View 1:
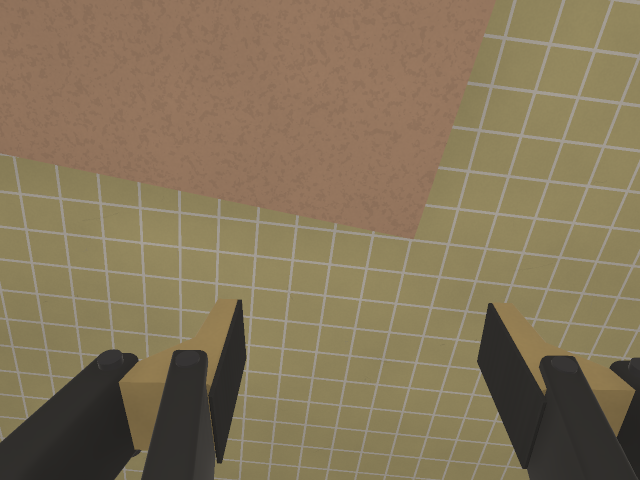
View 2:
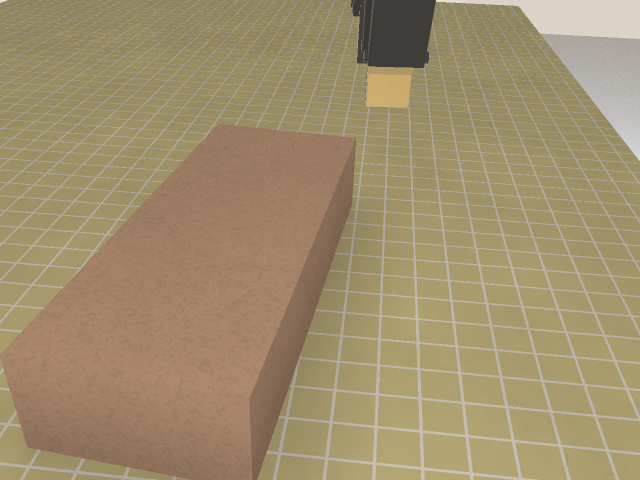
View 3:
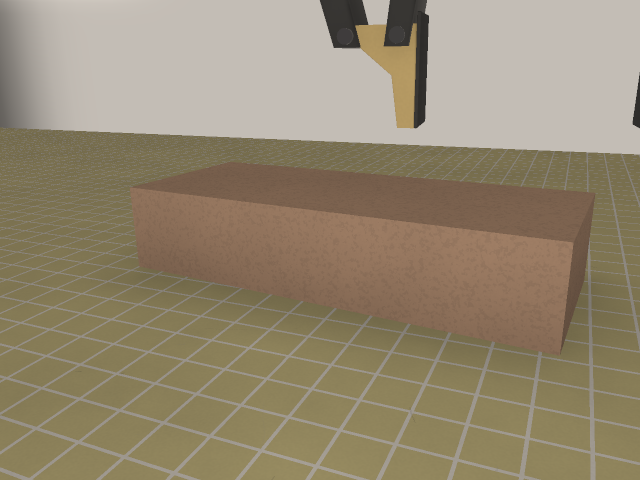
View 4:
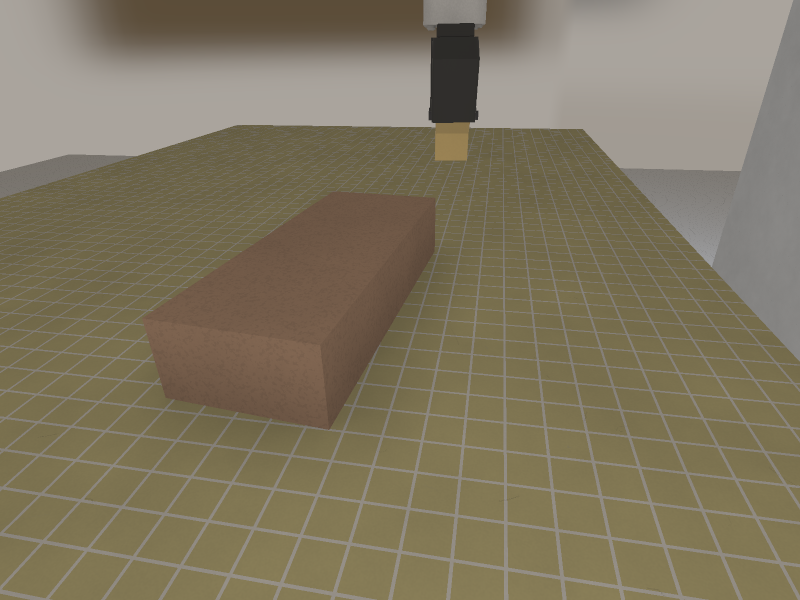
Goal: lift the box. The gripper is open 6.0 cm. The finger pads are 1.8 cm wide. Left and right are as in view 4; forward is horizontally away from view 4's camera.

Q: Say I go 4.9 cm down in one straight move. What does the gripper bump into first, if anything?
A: Nothing
